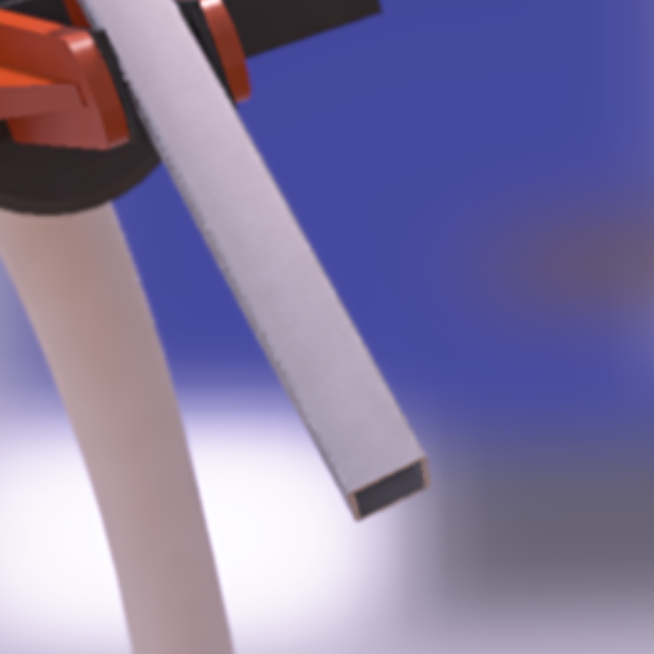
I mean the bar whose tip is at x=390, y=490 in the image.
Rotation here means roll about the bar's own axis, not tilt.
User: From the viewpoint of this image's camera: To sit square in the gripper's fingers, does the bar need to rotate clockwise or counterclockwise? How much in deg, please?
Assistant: Clockwise, 7 degrees

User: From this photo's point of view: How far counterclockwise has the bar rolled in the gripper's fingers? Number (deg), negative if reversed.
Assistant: 7

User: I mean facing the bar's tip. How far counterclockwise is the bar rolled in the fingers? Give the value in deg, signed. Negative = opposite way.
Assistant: 7
